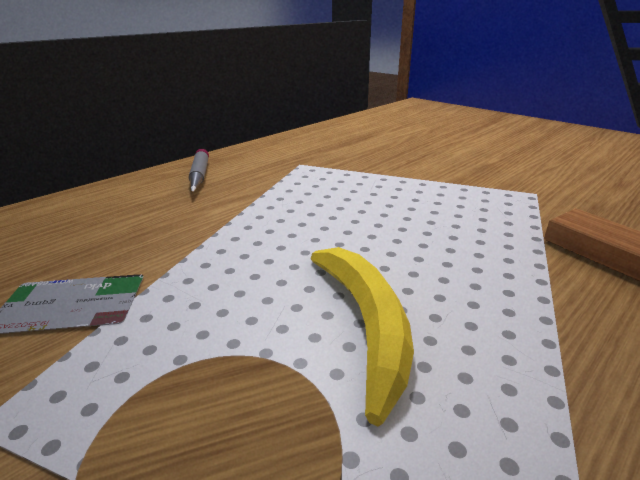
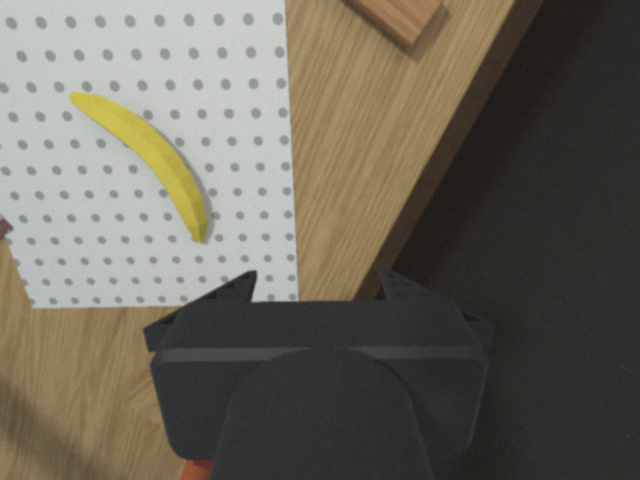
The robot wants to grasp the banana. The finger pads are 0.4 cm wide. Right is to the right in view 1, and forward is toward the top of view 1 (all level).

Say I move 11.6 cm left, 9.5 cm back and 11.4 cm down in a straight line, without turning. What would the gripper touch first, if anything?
The wooden cylinder
